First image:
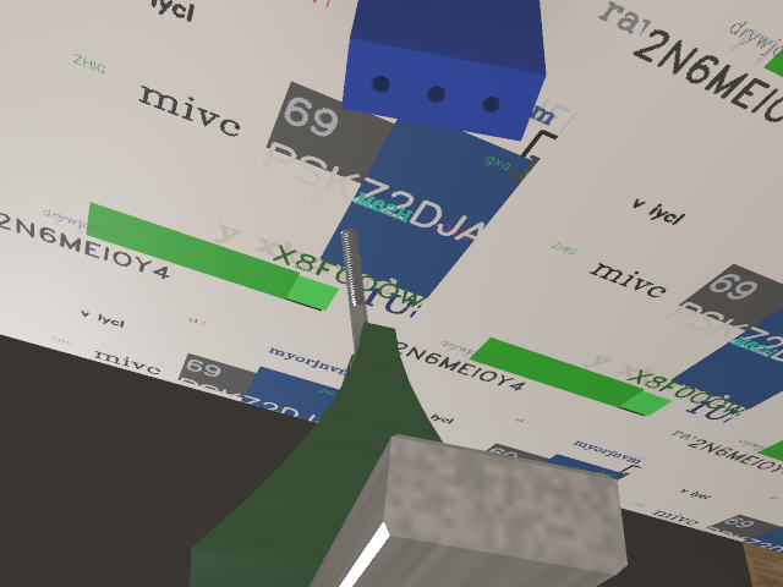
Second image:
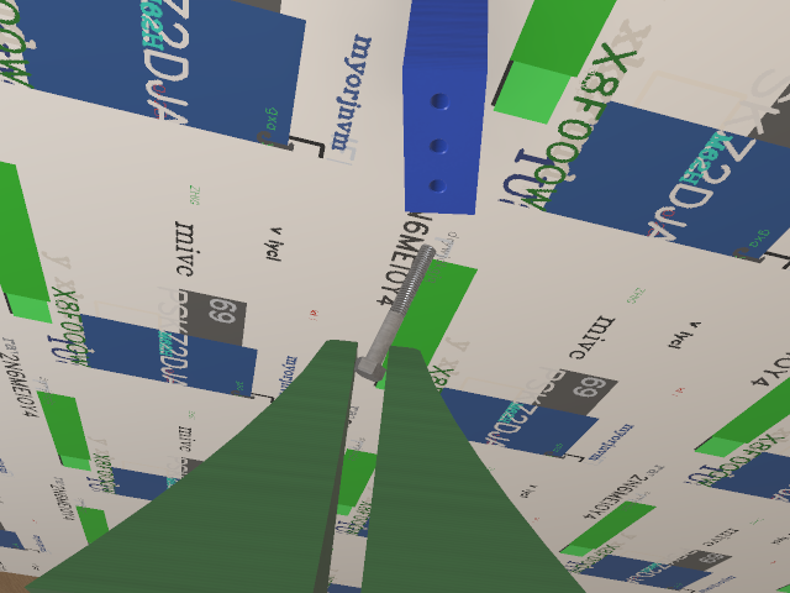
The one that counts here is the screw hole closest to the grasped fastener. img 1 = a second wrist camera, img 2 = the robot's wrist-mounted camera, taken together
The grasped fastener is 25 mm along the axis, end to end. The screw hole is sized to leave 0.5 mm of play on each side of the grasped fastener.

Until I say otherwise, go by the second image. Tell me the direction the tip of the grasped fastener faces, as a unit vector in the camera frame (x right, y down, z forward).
[0.42, -0.84, 0.33]

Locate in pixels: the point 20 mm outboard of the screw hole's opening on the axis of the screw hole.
(435, 162)

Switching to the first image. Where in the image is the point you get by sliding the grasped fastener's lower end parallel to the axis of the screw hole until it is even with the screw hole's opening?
(374, 83)

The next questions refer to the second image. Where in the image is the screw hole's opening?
(440, 102)

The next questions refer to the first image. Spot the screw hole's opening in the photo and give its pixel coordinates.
(381, 84)

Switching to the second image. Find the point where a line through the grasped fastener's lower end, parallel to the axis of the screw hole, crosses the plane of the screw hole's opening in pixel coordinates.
(440, 96)

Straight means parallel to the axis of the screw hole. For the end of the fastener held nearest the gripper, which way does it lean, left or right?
left

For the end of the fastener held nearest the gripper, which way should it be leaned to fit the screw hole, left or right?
right

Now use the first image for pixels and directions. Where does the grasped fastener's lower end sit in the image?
(348, 232)

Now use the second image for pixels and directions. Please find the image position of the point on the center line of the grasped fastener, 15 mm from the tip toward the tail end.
(393, 321)

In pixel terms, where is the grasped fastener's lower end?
(429, 248)

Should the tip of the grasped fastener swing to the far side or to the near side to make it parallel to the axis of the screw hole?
Far side

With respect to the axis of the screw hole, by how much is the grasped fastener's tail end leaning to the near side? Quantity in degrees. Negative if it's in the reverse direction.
-17.1

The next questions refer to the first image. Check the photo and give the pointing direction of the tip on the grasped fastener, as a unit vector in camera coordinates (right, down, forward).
[-0.13, -0.96, 0.27]

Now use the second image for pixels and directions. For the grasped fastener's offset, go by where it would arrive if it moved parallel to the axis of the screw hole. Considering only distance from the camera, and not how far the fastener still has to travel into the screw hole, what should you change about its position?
Move it farther from the camera

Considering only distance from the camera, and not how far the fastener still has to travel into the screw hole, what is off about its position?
It is too close to the camera

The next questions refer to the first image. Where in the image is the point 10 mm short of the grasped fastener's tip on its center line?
(355, 285)

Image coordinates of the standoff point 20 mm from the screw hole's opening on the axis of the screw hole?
(371, 143)
